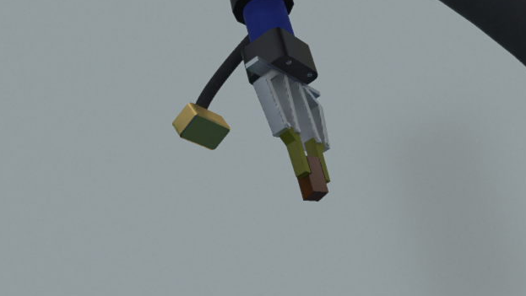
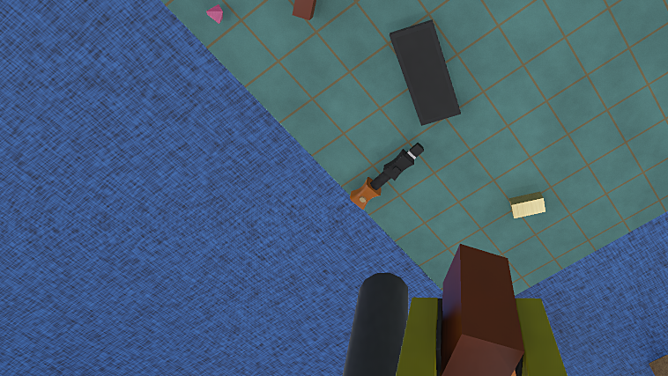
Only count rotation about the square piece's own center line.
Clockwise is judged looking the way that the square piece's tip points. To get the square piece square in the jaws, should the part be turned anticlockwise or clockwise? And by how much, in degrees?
19.8° anticlockwise
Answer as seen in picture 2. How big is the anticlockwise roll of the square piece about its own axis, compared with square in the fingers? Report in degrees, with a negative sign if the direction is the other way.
-19.8
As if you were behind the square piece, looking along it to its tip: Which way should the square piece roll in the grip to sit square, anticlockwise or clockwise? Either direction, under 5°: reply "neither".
anticlockwise
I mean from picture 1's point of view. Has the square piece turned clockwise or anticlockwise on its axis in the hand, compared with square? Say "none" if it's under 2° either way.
anticlockwise
